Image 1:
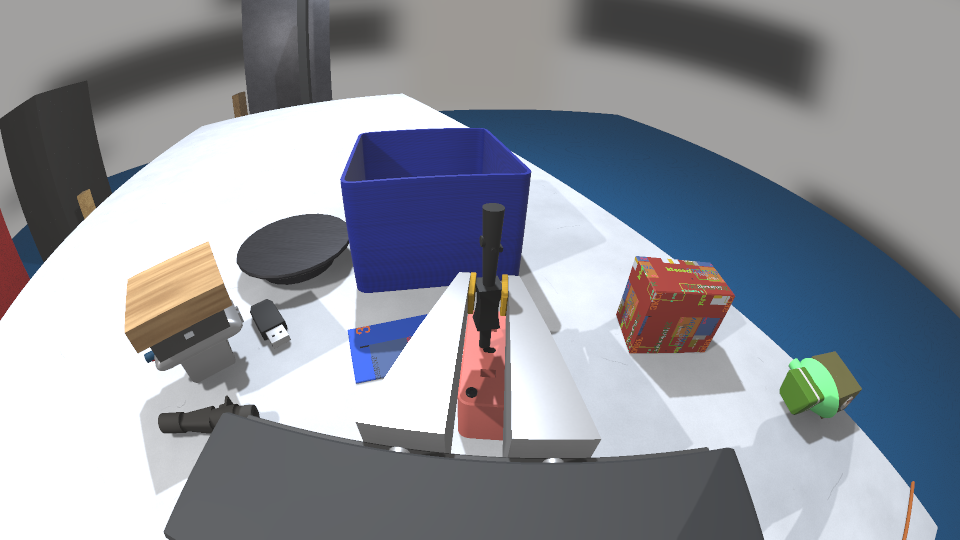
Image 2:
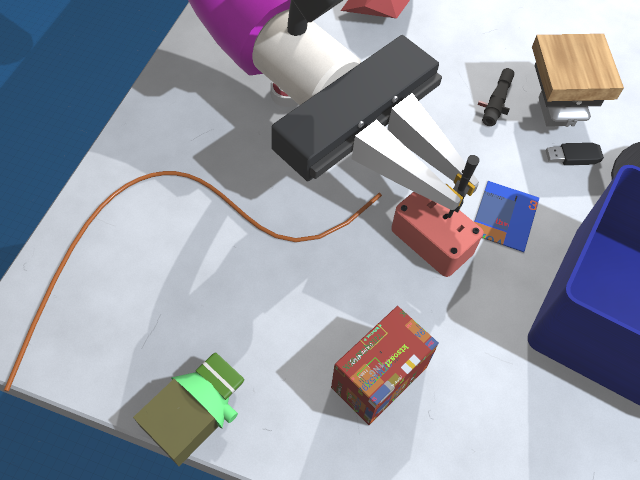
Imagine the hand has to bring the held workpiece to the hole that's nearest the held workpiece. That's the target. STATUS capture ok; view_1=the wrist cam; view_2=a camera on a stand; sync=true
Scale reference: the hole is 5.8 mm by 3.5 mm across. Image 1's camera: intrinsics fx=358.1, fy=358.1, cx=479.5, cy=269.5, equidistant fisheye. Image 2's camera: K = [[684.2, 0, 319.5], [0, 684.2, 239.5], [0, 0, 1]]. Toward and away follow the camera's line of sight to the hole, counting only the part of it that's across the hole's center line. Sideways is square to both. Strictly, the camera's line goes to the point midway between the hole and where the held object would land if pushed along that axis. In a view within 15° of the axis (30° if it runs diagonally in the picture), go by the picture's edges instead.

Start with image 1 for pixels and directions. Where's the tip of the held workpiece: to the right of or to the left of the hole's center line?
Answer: Left
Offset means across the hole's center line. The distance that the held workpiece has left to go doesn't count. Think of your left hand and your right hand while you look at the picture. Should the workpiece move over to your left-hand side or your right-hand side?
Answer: It should move over to the right-hand side.
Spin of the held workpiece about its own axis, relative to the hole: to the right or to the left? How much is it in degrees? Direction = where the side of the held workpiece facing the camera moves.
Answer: Unclear from this view: somewhere between 8° left and 20° right. I'd look again from closer, or from another side.
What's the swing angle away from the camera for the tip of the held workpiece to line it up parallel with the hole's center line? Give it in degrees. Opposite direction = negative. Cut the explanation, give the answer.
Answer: 1
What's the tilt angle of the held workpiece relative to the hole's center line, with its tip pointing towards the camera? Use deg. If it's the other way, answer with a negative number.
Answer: 1
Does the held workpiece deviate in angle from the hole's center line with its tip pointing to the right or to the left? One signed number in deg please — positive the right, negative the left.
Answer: 0
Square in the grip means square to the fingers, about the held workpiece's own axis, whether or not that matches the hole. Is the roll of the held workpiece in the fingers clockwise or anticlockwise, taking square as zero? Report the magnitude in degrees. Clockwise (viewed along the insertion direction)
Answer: Unclear from this view: somewhere between 1° clockwise and 28° anticlockwise. I'd look again from closer, or from another side.
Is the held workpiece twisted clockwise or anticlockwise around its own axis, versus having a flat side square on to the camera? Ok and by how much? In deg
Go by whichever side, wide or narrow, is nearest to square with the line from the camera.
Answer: Unclear from this view: probably between 7° clockwise and 21° anticlockwise. I'd look again from closer, or from another side.
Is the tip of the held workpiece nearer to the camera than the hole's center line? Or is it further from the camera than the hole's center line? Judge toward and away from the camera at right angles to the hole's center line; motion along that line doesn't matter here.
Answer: Further
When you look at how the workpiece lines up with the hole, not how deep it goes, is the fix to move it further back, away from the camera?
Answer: No
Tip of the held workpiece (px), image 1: (484, 345)
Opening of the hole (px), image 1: (489, 349)
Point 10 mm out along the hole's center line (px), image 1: (490, 334)
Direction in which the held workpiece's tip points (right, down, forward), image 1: [-0.04, 0.84, 0.54]
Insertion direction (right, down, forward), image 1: [-0.05, 0.82, 0.57]
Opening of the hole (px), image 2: (445, 216)
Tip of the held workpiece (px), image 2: (450, 215)
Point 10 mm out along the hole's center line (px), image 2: (448, 208)
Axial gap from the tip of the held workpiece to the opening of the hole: 0.8 mm
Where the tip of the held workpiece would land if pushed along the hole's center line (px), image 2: (449, 215)
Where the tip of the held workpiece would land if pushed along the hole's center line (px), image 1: (484, 347)
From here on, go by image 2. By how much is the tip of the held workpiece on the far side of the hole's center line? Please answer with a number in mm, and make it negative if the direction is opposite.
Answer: 1.5
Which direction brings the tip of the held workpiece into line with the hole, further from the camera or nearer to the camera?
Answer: Nearer
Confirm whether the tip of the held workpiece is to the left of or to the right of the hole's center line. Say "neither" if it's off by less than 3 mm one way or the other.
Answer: neither
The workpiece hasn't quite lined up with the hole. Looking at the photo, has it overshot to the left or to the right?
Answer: It has overshot to the right.
